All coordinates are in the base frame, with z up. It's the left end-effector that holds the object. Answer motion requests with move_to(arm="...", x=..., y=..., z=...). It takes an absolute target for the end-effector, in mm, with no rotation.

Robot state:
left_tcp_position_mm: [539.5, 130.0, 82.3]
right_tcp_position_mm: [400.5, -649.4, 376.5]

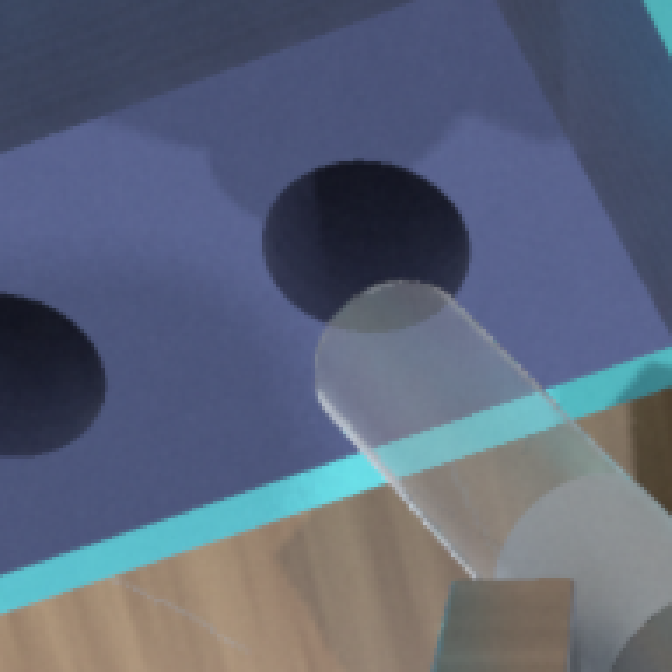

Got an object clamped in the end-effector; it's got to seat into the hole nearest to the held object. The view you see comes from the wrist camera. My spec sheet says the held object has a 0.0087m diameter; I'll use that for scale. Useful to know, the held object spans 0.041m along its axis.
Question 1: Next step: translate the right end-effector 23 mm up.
move_to(arm="right", x=400.5, y=-649.4, z=399.5)

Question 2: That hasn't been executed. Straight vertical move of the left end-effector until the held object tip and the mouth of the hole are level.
move_to(arm="left", x=539.5, y=130.0, z=68.6)
